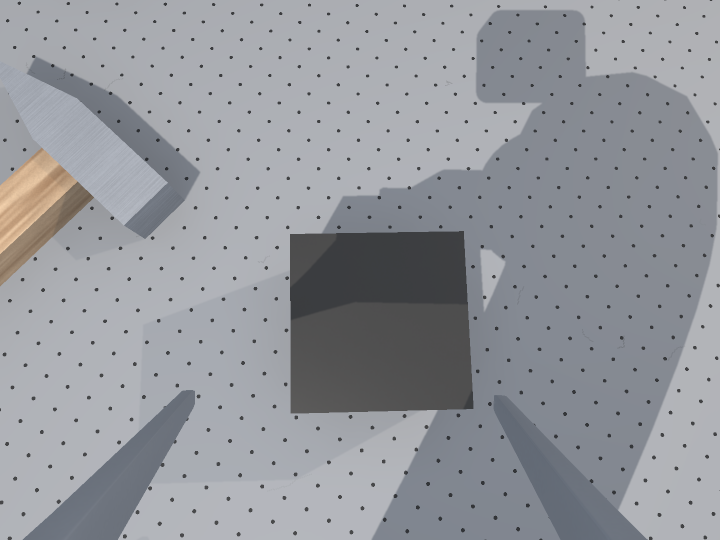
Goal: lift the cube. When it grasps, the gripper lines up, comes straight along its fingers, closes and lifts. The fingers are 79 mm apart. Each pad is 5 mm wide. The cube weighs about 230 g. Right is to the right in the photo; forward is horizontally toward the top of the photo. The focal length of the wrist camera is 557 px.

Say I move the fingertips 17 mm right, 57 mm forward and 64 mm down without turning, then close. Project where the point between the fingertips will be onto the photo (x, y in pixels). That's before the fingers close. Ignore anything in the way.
(388, 242)

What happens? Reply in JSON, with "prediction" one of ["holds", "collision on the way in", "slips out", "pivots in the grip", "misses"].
{"prediction": "holds"}
